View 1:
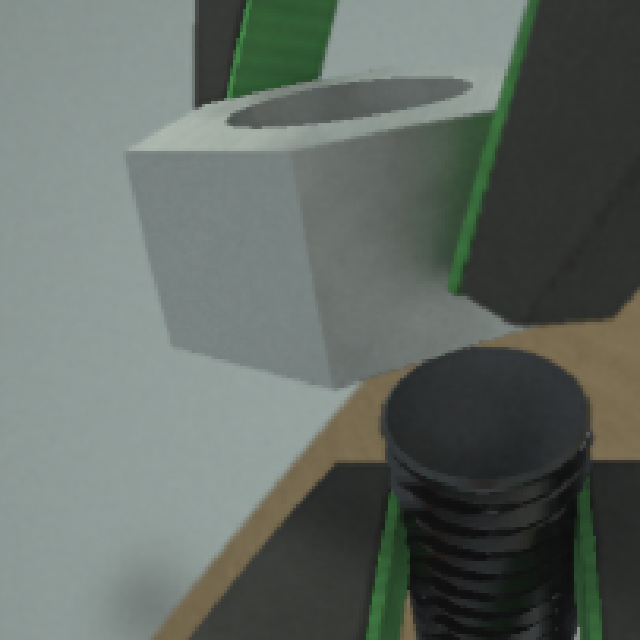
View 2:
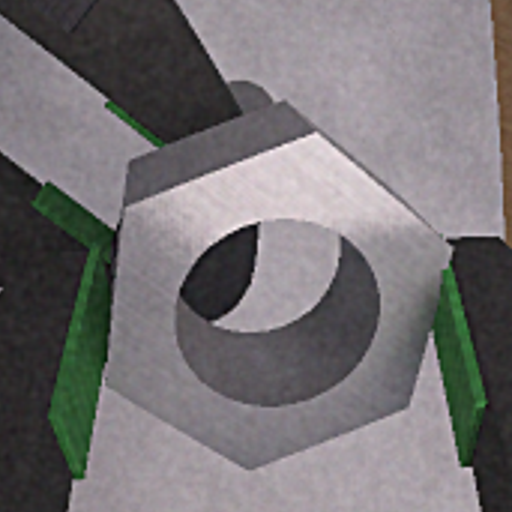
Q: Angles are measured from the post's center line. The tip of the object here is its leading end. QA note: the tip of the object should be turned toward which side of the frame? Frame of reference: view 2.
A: Right
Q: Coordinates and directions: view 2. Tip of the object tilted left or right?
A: Left
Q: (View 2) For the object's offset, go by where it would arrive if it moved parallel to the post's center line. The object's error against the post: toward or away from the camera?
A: Toward
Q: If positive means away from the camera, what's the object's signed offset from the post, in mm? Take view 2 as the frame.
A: -8.0 mm
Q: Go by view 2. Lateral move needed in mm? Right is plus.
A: -10.4 mm
